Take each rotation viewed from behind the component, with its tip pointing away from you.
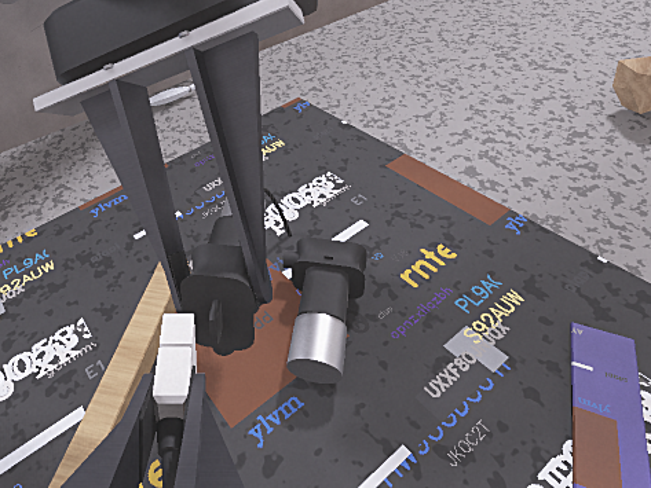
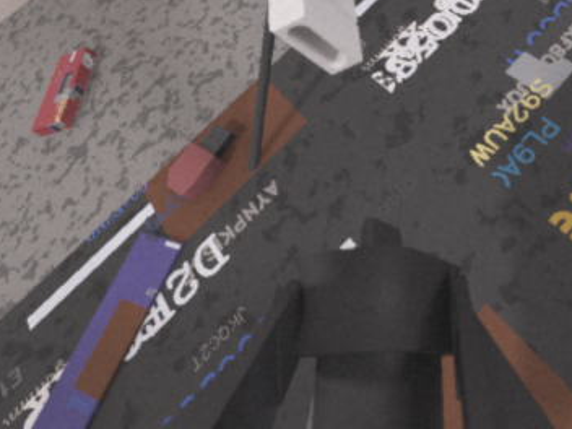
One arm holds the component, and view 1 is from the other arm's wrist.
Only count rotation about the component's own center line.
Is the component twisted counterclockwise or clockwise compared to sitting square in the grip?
counterclockwise
